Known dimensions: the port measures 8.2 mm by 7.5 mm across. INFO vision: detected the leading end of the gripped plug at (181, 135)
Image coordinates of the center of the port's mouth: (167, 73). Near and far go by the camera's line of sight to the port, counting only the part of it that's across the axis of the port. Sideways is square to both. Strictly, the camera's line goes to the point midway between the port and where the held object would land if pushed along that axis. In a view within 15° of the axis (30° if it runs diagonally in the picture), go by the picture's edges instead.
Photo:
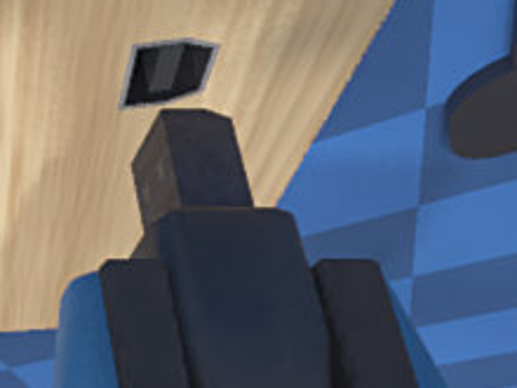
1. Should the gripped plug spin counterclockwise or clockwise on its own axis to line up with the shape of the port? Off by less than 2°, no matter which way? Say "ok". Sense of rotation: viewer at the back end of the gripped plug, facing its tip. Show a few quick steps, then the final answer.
Across its tip, its midline runs from (144, 135) to (217, 135)
Matched to the port, that would run from (142, 140) to (220, 131)
So it's rolled about 10° clockwise
Final answer: counterclockwise
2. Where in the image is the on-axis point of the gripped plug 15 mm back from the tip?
(210, 266)
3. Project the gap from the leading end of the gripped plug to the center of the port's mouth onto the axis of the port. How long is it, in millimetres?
8.0 mm
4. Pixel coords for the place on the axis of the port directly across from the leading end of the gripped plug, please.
(181, 135)
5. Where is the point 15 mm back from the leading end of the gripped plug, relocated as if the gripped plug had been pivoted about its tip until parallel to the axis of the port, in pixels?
(210, 266)
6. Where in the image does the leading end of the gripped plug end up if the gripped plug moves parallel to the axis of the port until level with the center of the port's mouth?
(167, 73)
